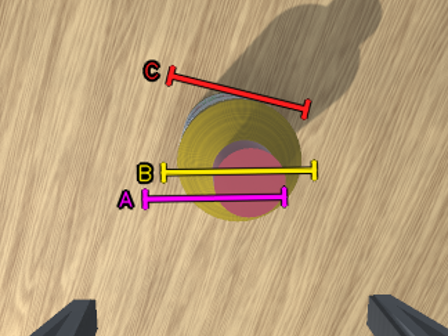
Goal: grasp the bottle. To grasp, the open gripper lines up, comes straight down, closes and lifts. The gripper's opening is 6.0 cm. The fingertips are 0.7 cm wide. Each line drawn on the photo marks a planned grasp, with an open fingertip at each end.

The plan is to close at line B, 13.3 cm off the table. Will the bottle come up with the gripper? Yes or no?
Yes
